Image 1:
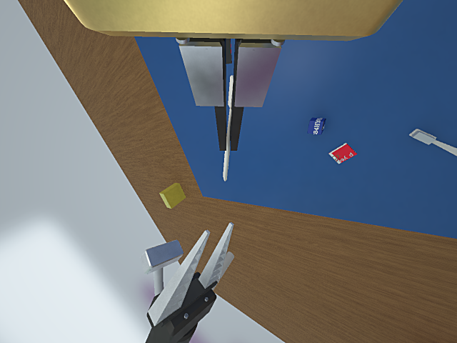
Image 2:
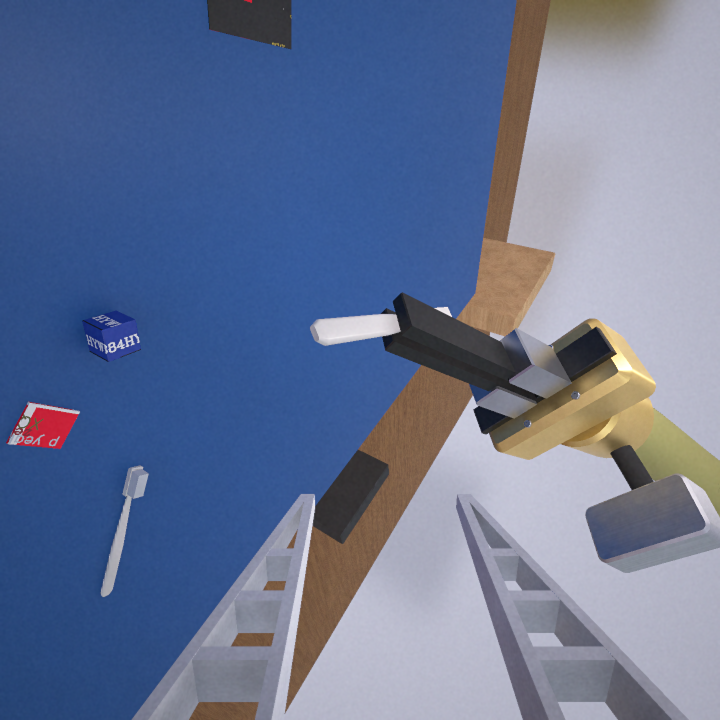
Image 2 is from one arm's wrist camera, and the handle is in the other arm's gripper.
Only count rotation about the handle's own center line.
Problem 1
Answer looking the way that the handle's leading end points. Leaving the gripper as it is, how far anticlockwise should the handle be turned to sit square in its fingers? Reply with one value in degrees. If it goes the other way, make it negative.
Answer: -13

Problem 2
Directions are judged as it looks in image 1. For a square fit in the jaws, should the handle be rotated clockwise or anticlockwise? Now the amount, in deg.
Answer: clockwise, 13 degrees

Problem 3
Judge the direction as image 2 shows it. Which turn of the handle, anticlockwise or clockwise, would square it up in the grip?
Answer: anticlockwise
